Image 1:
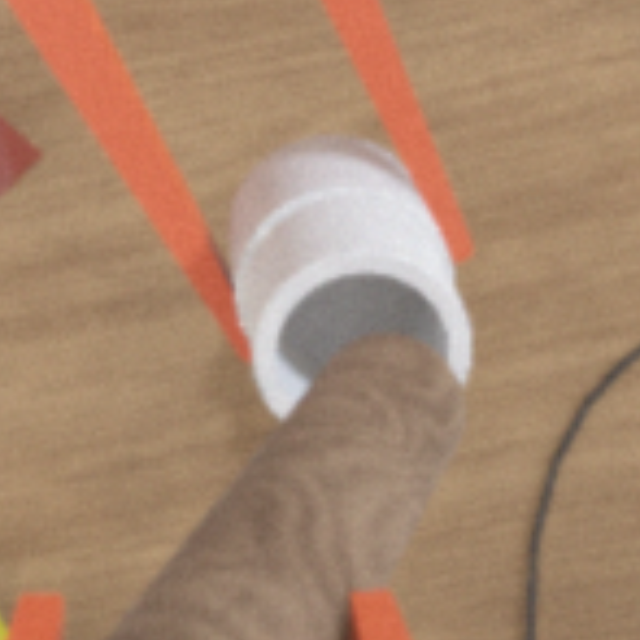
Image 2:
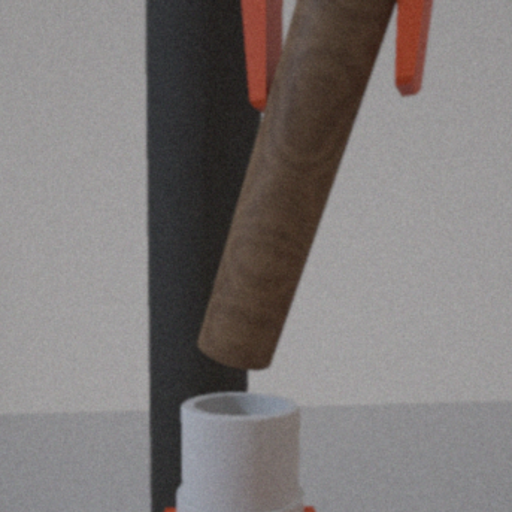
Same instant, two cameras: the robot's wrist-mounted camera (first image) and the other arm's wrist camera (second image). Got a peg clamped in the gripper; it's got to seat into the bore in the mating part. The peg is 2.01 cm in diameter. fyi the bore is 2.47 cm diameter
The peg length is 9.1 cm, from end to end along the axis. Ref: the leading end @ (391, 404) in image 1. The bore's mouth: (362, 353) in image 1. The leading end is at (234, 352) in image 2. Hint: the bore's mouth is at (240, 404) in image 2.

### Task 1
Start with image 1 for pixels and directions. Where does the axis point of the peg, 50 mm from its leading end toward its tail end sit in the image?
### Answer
(283, 571)
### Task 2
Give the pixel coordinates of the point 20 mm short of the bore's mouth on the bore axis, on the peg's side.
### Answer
(380, 418)
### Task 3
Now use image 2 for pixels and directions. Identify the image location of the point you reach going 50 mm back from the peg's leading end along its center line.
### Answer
(296, 158)
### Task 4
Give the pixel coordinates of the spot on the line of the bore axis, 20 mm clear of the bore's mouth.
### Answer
(240, 327)
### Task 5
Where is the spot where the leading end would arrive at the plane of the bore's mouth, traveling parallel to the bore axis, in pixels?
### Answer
(234, 402)
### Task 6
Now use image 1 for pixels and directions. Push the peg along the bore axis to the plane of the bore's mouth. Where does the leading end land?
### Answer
(379, 362)
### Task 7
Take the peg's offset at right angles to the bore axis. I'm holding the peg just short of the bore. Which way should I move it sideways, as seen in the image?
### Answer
Left.
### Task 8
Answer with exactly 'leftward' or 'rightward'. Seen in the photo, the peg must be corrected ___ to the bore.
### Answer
leftward
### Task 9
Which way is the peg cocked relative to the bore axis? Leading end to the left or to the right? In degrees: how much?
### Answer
right, 19°
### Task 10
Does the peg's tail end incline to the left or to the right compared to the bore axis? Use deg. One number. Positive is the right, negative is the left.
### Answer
-19
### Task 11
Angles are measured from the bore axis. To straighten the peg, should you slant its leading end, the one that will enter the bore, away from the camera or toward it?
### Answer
toward
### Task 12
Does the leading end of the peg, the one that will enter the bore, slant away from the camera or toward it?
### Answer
away
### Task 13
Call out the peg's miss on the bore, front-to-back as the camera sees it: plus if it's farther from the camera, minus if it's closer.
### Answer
+2.0 mm
